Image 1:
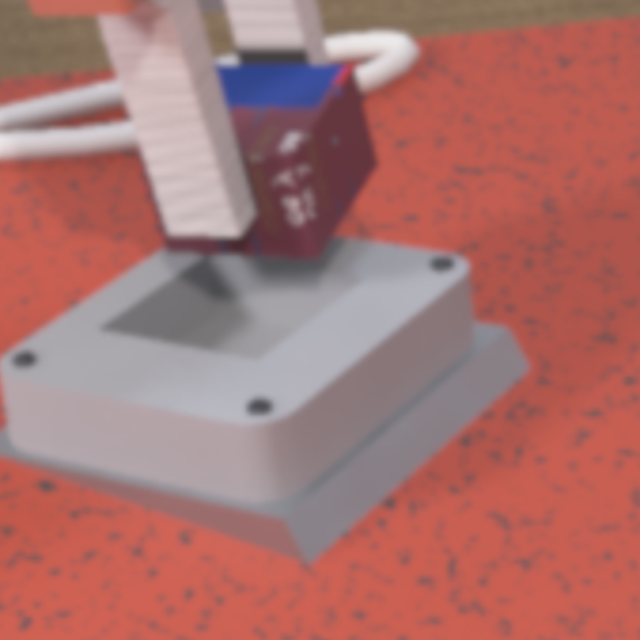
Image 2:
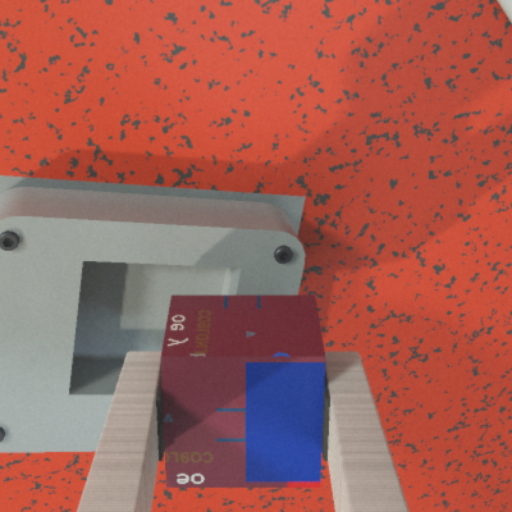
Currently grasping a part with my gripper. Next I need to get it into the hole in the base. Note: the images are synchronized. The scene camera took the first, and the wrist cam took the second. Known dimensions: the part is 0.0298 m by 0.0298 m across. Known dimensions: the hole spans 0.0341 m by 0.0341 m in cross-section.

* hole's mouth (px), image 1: [232, 303]
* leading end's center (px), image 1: [273, 208]
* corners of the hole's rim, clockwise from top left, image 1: [97, 329], [208, 252], [365, 278], [257, 360]
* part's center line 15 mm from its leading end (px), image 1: [254, 137]
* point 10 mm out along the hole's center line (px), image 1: [225, 251]
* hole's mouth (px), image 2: [154, 331]
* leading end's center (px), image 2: [243, 356]
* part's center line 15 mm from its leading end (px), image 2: [243, 403]
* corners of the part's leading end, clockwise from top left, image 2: [171, 295], [315, 295], [310, 413], [175, 413]
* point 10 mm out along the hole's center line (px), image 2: [158, 360]
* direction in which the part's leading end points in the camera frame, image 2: [0.00, -0.32, 0.95]
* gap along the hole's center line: 10.5 mm
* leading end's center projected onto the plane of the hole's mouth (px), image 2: [234, 327]
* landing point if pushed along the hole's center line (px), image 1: [280, 261]
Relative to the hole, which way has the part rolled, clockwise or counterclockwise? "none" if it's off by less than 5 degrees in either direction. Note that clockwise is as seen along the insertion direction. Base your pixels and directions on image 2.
counterclockwise
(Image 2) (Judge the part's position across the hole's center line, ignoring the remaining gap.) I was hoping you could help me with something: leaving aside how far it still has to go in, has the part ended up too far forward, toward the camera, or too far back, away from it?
back
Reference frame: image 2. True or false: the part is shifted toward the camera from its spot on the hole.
False
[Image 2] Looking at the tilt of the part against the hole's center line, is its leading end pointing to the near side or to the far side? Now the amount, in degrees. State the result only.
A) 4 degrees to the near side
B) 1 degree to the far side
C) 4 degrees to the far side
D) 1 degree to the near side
C
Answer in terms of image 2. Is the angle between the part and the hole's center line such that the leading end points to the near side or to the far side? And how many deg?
4 degrees to the far side
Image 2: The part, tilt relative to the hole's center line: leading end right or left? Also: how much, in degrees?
10 degrees right
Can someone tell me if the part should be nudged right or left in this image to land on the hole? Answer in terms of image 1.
It should be nudged left.
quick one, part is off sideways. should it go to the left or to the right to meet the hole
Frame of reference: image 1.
to the left
